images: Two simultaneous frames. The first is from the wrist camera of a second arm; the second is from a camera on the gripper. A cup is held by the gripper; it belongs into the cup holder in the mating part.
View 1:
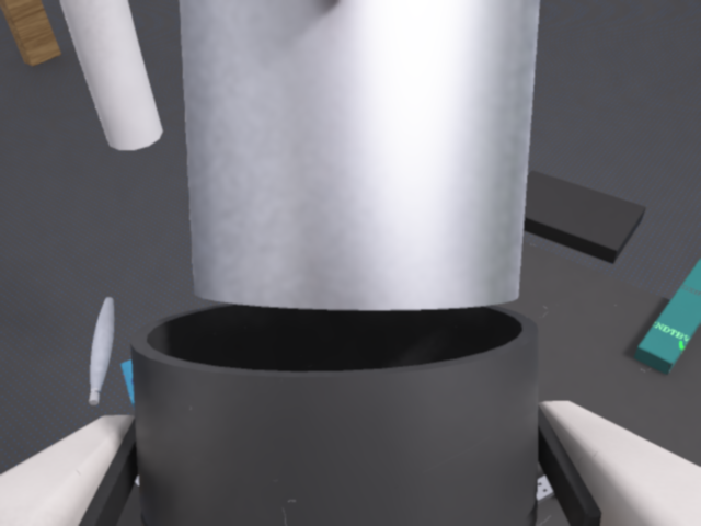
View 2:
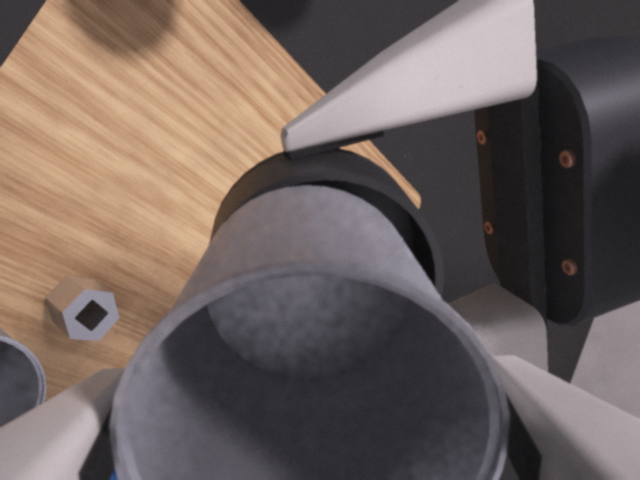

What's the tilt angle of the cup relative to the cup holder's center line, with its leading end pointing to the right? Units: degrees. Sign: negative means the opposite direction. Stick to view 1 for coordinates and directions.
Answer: -2
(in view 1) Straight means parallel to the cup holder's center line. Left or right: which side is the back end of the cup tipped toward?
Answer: Right
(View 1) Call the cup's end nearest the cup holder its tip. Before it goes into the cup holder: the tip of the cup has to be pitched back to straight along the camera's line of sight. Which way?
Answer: Away from the lens
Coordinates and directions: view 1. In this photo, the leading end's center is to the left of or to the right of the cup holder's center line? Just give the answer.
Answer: Right
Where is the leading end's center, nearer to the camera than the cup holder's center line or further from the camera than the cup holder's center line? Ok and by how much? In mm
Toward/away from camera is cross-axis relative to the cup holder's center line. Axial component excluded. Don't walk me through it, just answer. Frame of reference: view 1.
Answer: Further, 4.4 mm
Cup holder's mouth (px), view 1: (335, 322)
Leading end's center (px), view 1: (355, 291)
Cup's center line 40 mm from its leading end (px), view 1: (358, 56)
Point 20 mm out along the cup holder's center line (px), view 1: (332, 201)
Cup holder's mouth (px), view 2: (325, 289)
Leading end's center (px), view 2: (307, 288)
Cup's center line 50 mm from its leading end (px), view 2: (310, 408)
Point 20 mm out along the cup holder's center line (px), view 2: (333, 327)
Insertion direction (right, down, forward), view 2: [-0.09, -0.36, 0.93]
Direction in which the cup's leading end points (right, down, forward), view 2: [-0.03, -0.34, 0.94]
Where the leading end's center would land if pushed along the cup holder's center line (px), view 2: (306, 280)
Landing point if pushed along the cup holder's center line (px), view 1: (356, 317)
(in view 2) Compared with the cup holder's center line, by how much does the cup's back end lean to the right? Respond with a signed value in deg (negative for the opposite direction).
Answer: -3
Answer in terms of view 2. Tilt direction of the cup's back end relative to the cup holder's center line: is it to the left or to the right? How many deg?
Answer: Left, 3°
